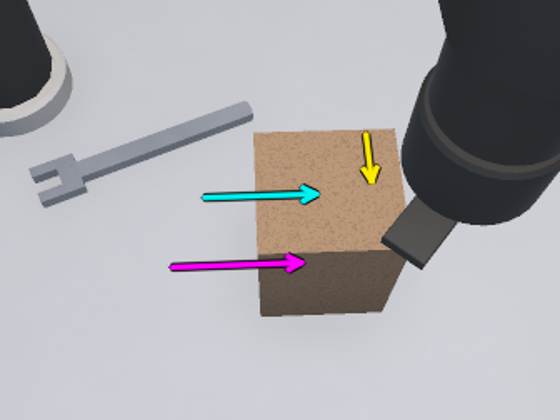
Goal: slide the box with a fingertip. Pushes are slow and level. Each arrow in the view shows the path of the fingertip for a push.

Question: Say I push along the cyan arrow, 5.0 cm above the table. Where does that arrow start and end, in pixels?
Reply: From (204, 197) to (316, 194)

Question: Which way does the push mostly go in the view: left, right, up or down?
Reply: right

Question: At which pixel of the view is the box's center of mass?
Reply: (322, 229)

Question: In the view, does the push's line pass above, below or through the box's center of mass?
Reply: Above it

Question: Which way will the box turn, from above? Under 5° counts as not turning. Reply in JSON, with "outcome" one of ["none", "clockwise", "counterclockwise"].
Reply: {"outcome": "clockwise"}
